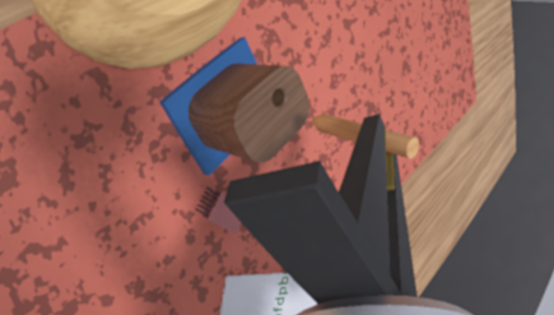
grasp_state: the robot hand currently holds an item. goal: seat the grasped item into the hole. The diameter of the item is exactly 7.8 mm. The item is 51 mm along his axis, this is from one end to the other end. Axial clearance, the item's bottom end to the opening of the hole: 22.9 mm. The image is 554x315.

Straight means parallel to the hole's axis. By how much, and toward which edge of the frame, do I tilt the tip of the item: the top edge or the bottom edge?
4° toward the bottom edge
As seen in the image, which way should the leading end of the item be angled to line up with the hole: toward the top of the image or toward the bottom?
bottom
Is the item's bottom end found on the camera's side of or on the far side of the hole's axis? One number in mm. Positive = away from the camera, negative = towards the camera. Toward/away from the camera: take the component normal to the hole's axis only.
1
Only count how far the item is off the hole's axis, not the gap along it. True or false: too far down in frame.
True
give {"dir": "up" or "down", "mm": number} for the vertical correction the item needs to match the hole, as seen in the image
{"dir": "up", "mm": 8}
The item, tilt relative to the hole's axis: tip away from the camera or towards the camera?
away
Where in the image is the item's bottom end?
[314, 120]
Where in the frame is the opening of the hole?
[279, 97]
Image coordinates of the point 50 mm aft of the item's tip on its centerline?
[410, 147]
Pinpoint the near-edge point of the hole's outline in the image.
[273, 96]
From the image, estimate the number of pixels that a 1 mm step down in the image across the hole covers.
2.2
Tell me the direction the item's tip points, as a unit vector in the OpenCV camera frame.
[-0.79, -0.22, 0.58]
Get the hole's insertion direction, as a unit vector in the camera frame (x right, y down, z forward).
[-0.83, -0.15, 0.54]
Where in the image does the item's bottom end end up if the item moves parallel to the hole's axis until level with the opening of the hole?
[278, 114]
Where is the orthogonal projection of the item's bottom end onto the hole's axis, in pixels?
[316, 102]
